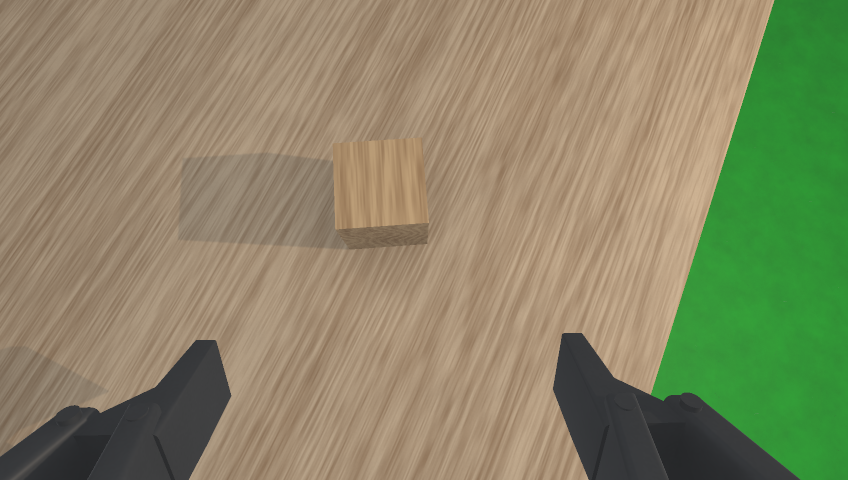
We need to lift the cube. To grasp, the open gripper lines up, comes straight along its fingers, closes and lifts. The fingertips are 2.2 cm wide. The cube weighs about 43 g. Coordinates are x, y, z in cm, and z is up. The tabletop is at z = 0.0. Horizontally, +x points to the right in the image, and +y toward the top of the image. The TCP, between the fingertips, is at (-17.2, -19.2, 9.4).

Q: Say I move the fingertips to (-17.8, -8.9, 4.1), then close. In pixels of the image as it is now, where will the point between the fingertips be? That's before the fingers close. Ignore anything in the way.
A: (388, 132)

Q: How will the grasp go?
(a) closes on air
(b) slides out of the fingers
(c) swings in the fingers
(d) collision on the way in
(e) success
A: e
